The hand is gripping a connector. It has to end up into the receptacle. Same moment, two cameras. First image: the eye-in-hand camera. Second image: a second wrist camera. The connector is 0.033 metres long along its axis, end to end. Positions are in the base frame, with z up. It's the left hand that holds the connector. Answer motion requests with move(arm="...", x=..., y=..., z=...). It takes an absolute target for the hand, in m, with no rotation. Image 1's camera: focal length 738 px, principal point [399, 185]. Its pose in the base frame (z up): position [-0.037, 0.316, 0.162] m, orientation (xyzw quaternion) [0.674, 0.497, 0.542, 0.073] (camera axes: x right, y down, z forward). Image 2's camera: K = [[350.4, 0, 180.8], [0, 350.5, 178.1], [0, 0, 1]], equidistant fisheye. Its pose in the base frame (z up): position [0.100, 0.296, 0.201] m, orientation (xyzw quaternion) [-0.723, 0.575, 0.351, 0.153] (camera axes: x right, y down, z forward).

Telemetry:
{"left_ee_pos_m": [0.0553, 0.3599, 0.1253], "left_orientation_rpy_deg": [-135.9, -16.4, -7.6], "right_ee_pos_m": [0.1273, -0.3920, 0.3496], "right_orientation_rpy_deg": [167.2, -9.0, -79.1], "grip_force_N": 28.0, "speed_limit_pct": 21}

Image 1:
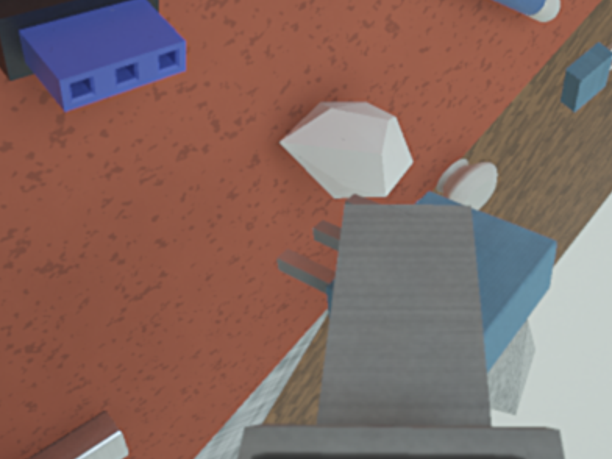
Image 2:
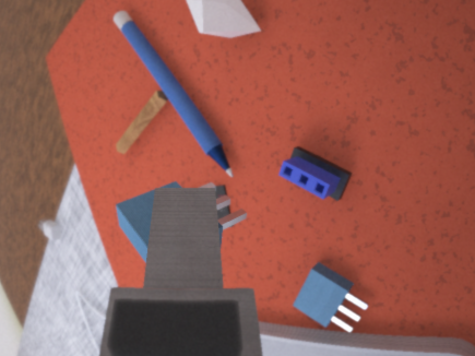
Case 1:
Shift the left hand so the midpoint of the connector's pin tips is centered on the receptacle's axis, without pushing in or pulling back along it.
move(arm="left", x=0.0552, y=0.3534, z=0.1253)
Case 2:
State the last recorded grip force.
28.0 N
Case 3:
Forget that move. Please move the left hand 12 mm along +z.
move(arm="left", x=0.0553, y=0.3599, z=0.1373)
